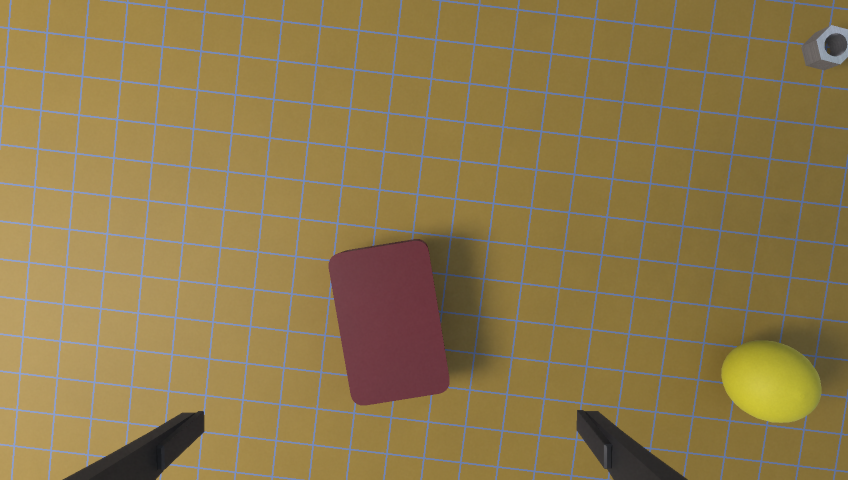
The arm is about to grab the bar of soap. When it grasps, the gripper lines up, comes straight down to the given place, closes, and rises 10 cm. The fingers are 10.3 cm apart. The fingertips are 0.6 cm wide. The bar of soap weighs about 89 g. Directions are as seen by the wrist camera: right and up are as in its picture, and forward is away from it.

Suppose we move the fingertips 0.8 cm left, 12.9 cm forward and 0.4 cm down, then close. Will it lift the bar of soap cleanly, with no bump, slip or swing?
Yes.

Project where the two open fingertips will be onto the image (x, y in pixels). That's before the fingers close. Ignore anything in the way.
[302, 335] and [483, 334]
